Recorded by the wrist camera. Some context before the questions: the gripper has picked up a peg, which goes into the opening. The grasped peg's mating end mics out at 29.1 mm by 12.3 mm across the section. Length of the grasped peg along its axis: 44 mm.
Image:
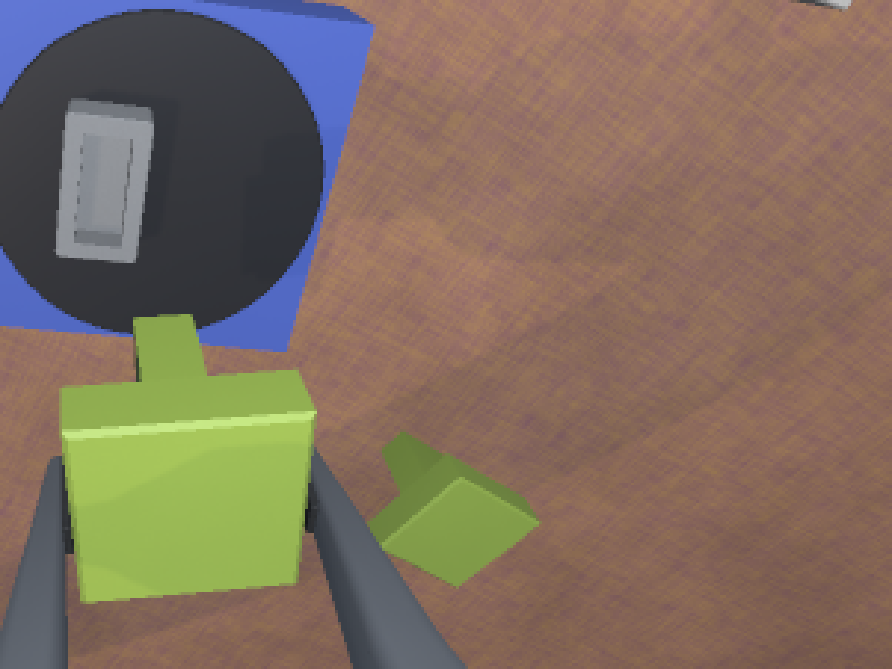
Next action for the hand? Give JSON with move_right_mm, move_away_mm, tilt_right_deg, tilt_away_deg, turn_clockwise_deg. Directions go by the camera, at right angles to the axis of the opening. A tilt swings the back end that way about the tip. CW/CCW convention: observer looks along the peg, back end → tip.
{"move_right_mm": -13.3, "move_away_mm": -24.8, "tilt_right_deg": -3, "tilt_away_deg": 0, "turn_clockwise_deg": 9}

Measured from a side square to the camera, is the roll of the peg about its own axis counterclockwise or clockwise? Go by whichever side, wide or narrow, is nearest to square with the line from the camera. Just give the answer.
Clockwise
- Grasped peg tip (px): (163,372)
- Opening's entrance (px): (102,193)
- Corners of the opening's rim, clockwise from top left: (83,133), (134,139), (120,247), (73,242)
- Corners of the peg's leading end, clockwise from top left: (133,317), (191,313), (191,421), (138,425)
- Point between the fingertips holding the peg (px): (179,457)
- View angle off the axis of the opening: 21°
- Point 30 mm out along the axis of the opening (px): (100,242)
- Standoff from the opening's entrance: 45.4 mm
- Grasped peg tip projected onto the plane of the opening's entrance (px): (155,277)
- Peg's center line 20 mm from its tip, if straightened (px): (168,429)
